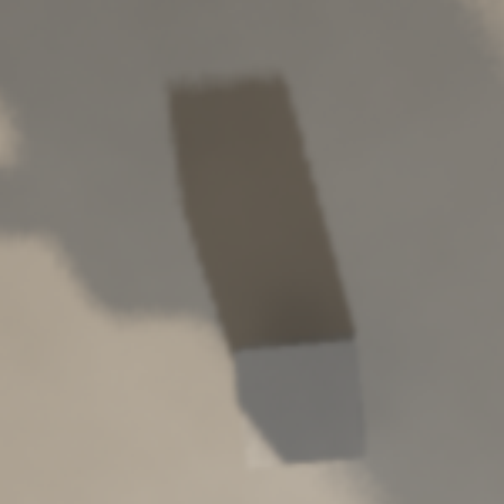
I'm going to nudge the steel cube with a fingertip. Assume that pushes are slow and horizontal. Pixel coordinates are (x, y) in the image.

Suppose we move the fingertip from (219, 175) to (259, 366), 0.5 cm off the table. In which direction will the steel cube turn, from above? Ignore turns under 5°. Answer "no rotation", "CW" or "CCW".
CCW
